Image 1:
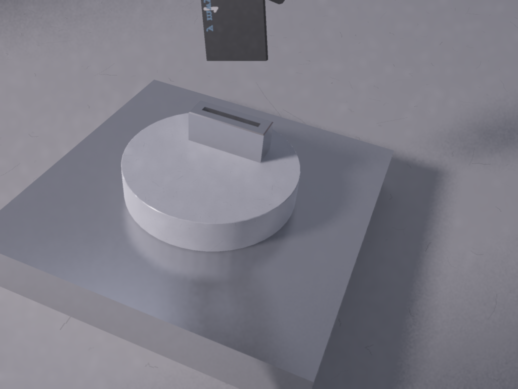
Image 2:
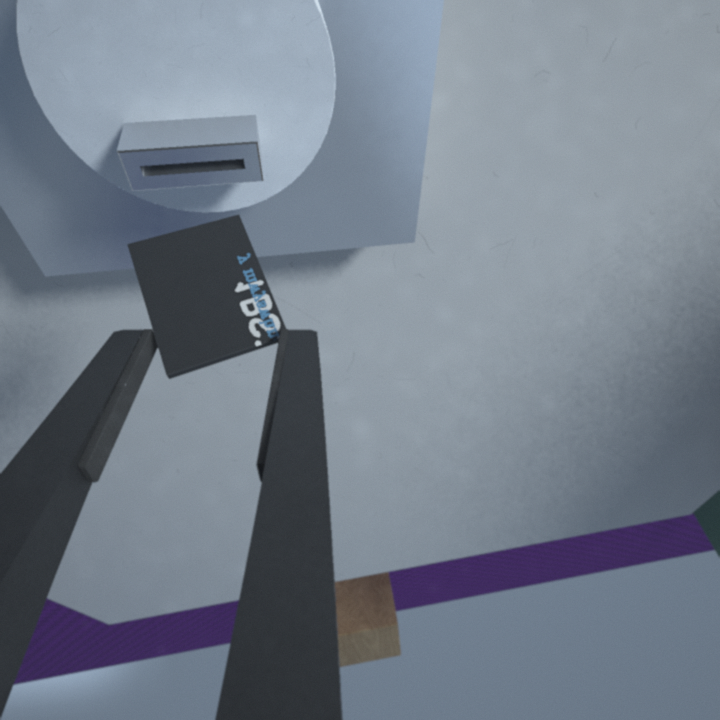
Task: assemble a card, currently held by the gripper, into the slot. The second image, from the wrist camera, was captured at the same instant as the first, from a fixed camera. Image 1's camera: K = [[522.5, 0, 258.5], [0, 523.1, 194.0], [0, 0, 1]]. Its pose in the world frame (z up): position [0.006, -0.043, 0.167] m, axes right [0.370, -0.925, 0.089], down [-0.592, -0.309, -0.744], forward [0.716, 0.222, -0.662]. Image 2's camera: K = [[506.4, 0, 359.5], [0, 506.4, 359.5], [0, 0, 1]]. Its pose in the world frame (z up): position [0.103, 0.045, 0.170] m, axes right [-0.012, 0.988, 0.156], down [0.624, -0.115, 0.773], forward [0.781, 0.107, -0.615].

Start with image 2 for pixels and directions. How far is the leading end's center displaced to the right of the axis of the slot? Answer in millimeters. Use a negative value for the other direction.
-1

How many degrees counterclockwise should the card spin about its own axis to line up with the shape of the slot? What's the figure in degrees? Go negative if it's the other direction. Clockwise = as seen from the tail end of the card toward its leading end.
0

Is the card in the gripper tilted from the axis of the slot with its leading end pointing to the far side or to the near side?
Near side

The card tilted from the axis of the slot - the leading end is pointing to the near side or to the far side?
Near side

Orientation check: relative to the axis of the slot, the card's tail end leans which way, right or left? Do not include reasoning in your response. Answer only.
Right

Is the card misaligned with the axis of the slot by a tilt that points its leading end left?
Yes
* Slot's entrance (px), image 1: (231,116)
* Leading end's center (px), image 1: (236,60)
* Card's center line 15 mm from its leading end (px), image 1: (233,18)
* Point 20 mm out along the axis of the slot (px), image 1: (233,71)
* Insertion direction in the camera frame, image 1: [-0.09, 0.74, 0.66]
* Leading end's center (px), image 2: (185,231)
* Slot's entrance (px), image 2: (193,167)
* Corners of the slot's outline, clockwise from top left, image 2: (139,166), (243,158), (245,169), (143,176)
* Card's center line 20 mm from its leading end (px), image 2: (212,306)
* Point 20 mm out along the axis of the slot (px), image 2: (189,216)
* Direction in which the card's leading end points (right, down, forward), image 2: [-0.39, -0.85, 0.36]
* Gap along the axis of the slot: 25 mm
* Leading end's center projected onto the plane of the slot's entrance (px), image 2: (191,169)
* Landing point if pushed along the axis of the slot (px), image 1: (233,116)
